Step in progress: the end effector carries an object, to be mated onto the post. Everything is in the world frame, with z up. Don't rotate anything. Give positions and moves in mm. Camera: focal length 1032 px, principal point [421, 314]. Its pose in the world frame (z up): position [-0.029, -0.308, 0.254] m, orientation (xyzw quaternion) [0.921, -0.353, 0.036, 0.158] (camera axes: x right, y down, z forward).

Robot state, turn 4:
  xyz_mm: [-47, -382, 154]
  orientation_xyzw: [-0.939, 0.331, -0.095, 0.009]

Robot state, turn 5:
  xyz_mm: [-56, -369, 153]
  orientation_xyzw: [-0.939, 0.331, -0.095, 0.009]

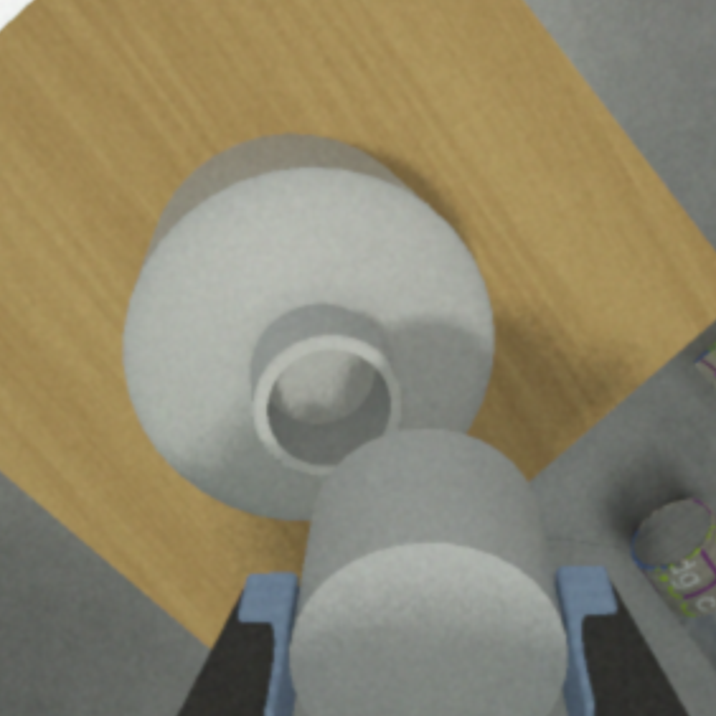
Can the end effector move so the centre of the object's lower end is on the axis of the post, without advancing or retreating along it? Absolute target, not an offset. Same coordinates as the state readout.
[-61, -361, 153]
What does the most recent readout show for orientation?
[-0.939, 0.331, -0.095, 0.009]
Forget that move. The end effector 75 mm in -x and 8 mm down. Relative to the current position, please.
[-75, 0, -8]
